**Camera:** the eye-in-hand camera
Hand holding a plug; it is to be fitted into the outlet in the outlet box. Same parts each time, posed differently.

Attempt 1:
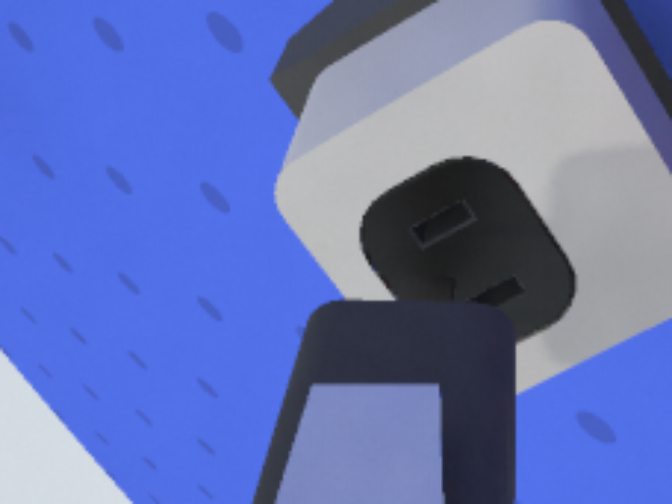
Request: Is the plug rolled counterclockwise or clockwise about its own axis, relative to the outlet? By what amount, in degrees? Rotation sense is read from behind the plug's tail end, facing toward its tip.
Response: clockwise, 31 degrees

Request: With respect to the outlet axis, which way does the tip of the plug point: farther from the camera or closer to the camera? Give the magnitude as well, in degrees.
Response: closer, 2 degrees
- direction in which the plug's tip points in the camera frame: [0.03, -0.58, 0.82]
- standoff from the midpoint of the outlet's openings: 9.6 mm

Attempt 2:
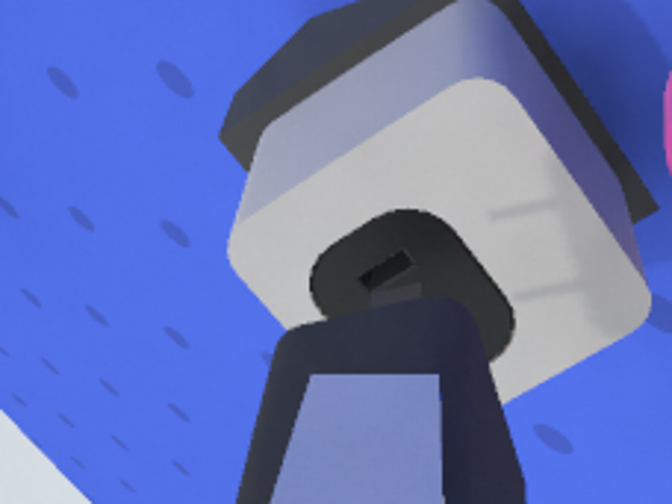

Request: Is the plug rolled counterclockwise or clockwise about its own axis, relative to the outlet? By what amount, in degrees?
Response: clockwise, 19 degrees

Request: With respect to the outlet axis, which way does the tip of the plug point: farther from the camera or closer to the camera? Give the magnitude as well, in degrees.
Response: farther, 1 degree
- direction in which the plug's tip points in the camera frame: [-0.02, -0.55, 0.83]
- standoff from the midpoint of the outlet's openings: 15.5 mm

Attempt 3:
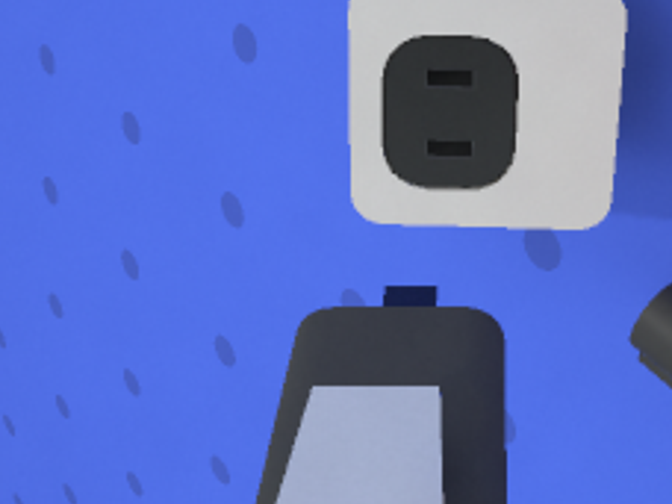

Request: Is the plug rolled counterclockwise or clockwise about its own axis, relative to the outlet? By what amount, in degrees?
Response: counterclockwise, 2 degrees

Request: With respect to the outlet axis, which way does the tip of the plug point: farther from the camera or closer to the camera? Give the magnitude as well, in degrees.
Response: 0 degrees
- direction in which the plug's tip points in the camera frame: [-0.02, -0.55, 0.83]
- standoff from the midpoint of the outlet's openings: 63.9 mm

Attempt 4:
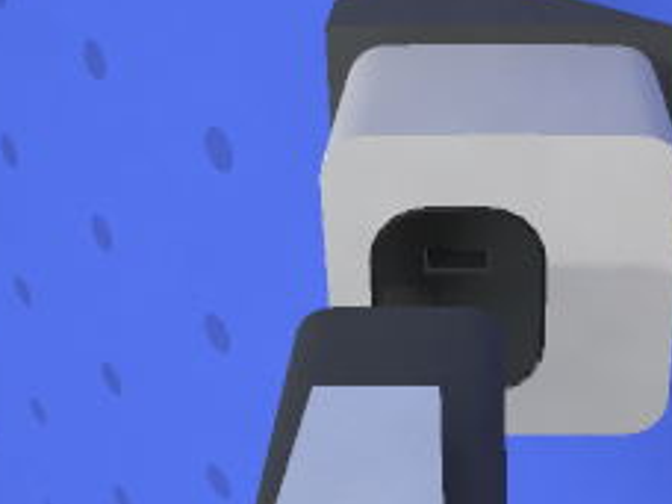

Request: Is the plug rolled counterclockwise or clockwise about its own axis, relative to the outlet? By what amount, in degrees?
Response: 0 degrees

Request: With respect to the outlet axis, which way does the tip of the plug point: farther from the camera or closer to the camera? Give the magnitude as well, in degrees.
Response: 0 degrees
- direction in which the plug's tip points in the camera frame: [-0.02, -0.55, 0.83]
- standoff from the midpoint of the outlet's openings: 6.9 mm
